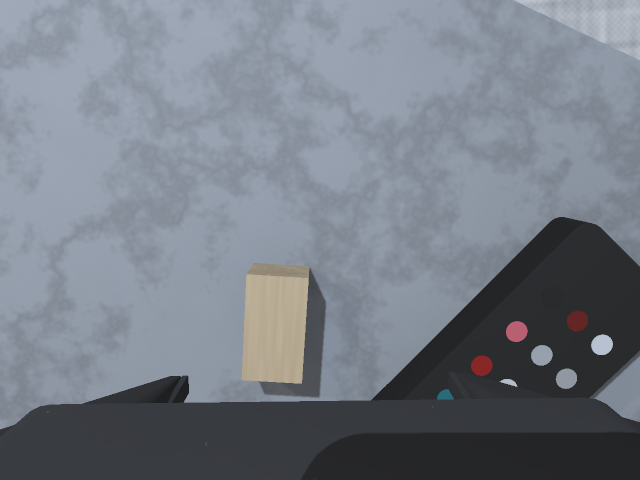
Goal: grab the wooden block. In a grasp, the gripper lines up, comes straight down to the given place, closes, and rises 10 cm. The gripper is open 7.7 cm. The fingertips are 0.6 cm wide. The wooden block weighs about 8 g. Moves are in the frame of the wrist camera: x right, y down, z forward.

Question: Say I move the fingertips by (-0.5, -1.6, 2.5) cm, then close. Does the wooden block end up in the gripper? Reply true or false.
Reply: true

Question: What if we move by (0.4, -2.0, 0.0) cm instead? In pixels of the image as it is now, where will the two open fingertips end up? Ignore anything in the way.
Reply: (201, 316) and (460, 313)

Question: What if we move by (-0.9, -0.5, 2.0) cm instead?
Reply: (178, 353) and (408, 350)
